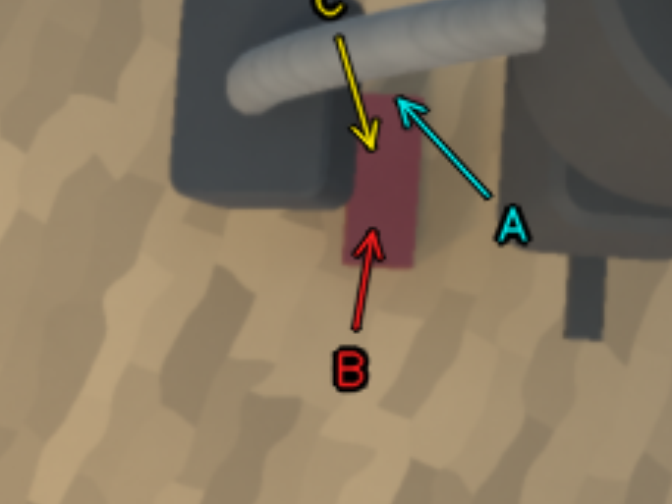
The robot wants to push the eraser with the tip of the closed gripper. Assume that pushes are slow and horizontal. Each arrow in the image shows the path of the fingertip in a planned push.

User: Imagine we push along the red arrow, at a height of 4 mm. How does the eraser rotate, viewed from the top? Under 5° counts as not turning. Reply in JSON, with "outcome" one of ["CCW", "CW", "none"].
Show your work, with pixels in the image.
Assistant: The push goes from (356, 328) to (372, 233).
In the image, it goes mostly up.
The center of mass is at (382, 182).
The push's line passes through the center of mass.
Pushing up, through the center of mass, slides it with almost no turn.
Answer: {"outcome": "none"}
